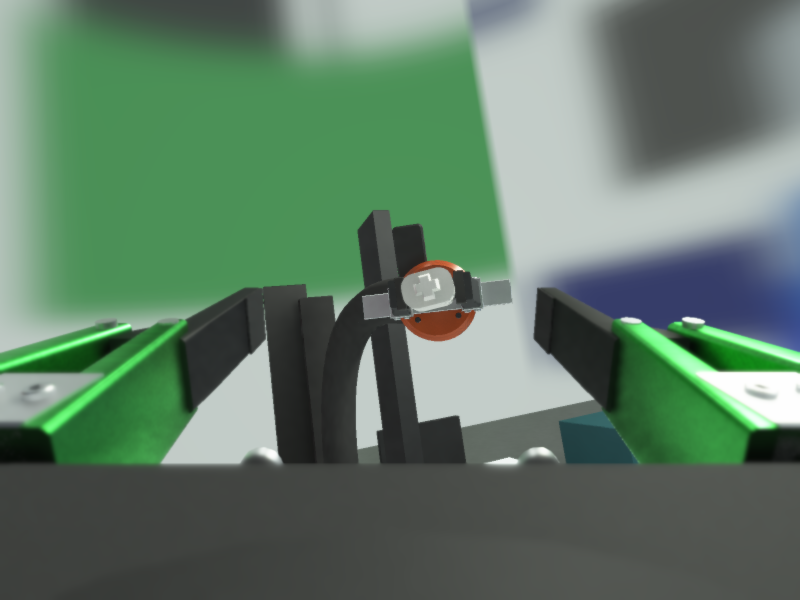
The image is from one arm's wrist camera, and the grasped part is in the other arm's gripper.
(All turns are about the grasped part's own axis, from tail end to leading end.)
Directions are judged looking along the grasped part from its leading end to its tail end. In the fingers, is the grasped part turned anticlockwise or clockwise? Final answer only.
Anticlockwise

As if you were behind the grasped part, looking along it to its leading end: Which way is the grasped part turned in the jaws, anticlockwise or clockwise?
Clockwise

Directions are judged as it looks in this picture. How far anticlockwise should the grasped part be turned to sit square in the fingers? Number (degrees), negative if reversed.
-7.5
